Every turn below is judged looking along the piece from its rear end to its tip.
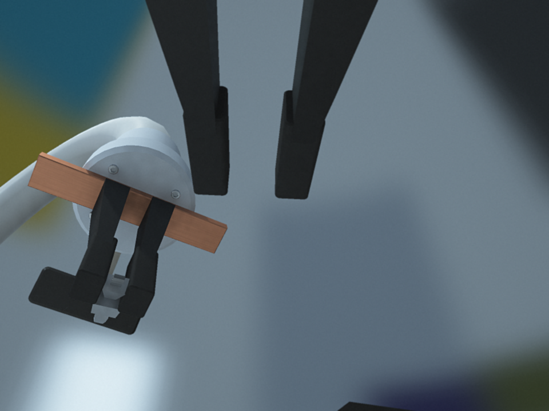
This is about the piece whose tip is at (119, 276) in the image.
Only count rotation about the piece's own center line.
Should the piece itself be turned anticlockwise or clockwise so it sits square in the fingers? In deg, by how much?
3° anticlockwise

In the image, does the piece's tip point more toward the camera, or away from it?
toward
